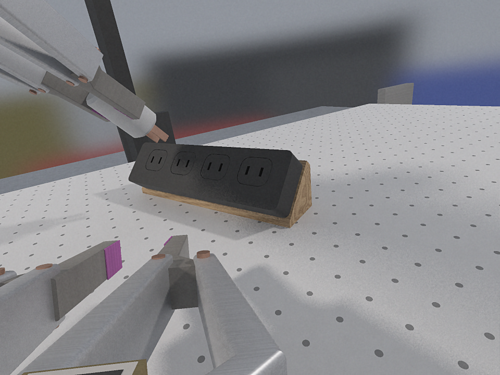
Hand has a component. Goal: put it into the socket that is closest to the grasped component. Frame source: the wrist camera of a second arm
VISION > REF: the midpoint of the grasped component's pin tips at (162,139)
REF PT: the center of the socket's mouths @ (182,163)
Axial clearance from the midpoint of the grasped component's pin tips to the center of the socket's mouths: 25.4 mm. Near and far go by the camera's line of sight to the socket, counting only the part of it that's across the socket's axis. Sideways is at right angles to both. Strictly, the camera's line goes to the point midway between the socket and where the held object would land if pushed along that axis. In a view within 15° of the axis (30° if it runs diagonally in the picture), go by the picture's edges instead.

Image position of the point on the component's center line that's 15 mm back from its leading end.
(148,129)
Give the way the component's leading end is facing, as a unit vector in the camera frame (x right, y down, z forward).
[0.55, 0.47, 0.69]
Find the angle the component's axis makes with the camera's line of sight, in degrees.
66
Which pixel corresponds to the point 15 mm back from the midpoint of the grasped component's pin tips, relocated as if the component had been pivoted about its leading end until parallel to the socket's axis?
(149,130)
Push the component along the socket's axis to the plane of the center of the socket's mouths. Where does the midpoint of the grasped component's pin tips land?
(183,152)
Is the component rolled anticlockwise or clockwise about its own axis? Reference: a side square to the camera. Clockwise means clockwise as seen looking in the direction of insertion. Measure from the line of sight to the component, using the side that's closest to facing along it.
anticlockwise
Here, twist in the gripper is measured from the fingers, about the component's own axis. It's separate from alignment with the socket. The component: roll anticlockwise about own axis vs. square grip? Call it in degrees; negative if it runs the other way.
-1
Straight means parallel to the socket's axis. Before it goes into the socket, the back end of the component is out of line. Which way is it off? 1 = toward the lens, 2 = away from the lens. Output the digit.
2
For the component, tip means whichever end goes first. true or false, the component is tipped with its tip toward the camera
true
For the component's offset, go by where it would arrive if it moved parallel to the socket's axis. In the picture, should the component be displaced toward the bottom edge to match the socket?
Yes
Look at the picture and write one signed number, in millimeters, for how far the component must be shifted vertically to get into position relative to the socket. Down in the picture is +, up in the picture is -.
+8.4 mm
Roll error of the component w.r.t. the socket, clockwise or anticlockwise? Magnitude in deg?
3 degrees anticlockwise
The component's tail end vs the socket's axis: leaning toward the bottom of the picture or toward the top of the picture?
up
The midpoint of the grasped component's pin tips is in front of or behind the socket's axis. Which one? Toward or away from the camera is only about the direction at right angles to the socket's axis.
behind
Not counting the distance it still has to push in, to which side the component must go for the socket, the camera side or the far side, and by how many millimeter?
To the camera side, 7.8 mm.
